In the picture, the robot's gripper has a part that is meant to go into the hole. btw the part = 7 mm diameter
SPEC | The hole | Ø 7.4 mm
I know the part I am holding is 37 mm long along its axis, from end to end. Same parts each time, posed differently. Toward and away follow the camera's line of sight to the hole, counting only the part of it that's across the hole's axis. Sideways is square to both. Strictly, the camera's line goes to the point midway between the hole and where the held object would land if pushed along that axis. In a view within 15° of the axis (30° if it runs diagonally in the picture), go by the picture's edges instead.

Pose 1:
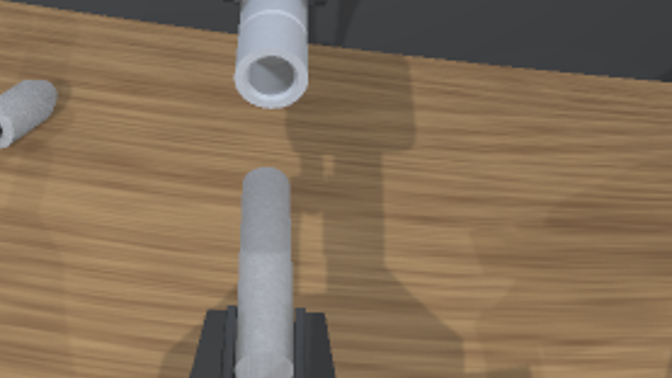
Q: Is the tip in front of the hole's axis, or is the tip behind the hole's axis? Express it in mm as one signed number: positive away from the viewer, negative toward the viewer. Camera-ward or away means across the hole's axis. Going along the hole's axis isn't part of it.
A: 7.7
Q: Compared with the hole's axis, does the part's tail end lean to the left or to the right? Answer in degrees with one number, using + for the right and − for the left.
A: 1
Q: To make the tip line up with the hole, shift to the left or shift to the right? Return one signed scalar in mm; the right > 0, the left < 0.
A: 0.1
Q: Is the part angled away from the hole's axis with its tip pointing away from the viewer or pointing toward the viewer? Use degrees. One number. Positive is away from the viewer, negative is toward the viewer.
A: 4

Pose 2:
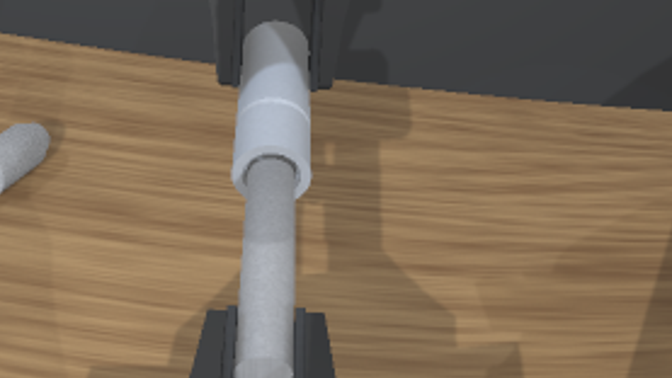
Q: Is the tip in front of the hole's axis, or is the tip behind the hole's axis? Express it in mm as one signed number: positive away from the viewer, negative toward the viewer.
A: 0.0
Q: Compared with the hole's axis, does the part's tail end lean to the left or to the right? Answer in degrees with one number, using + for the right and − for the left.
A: 0
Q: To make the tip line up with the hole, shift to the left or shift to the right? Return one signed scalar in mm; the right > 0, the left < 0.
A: 0.0
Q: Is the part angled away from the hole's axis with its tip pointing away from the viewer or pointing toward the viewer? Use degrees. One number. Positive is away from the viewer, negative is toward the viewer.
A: 0

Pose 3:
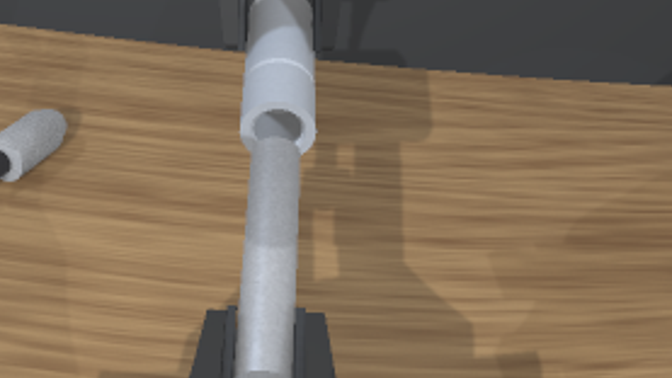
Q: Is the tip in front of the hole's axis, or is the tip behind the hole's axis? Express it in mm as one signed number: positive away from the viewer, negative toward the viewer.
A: -3.4
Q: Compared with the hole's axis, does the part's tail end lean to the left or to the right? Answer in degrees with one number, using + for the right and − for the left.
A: -1
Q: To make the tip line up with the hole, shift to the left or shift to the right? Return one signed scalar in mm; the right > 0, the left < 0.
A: 0.2
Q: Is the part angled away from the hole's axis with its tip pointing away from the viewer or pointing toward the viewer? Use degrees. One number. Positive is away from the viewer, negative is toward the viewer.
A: -10

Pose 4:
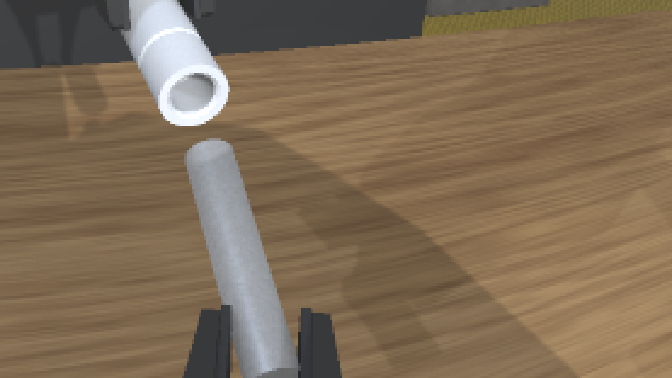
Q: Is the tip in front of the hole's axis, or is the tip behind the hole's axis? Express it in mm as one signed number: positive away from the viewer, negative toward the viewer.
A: -2.6
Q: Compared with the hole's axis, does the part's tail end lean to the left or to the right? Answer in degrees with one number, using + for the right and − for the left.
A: -10
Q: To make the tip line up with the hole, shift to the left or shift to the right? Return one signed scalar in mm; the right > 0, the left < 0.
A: 2.3
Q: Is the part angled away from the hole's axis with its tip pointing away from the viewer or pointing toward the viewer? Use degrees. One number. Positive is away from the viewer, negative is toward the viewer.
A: -8

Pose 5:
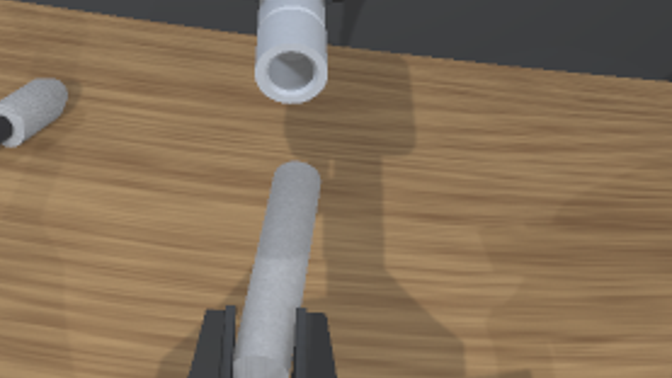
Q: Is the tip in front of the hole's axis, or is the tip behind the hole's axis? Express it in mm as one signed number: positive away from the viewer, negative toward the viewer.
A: 6.2
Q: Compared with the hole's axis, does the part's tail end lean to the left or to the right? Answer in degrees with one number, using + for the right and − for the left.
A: -7
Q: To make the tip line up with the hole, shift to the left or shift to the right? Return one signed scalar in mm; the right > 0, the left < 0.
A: -1.0
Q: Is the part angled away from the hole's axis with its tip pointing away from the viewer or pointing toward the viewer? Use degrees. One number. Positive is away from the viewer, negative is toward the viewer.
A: 1

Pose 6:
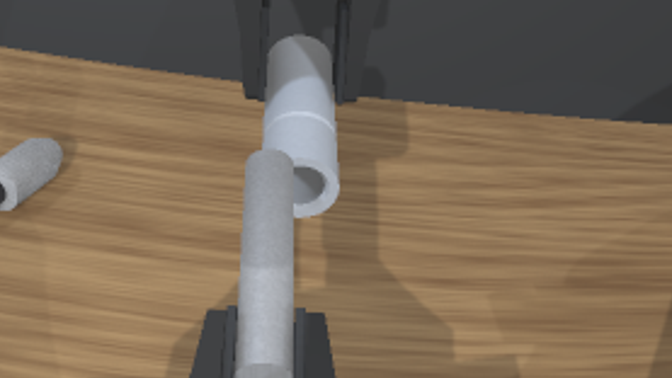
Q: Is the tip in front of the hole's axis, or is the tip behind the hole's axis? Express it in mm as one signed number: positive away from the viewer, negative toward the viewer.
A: -4.6
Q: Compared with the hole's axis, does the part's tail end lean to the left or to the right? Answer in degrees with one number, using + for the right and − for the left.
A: 0
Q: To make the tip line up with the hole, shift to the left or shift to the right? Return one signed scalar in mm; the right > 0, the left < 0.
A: 4.4
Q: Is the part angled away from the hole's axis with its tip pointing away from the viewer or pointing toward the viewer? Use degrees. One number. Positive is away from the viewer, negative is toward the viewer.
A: -6

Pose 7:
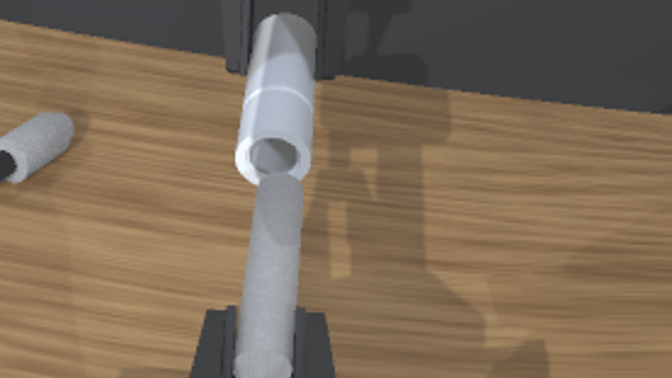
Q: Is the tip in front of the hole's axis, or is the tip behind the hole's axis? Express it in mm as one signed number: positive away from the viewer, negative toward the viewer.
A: 0.6
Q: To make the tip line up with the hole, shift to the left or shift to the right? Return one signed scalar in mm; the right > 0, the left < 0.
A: -1.5
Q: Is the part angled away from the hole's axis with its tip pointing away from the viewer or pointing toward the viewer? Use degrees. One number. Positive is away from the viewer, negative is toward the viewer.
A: 6

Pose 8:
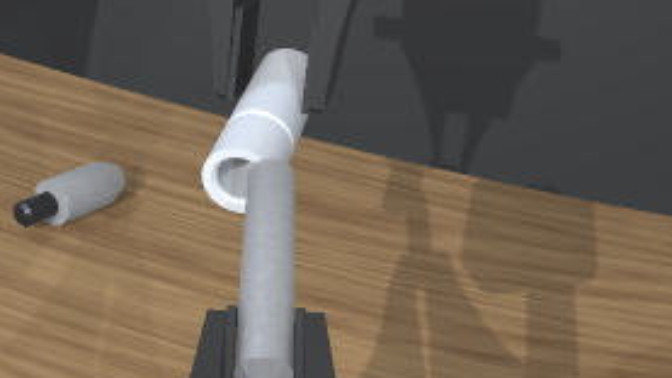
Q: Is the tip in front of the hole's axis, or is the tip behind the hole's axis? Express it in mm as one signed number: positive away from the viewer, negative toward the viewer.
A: -3.9
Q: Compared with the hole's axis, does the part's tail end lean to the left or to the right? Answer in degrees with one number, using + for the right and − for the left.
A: 13
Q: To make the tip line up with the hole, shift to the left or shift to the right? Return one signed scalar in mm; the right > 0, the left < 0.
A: -4.0
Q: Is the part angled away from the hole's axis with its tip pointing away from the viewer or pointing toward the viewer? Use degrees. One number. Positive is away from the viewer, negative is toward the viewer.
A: -2
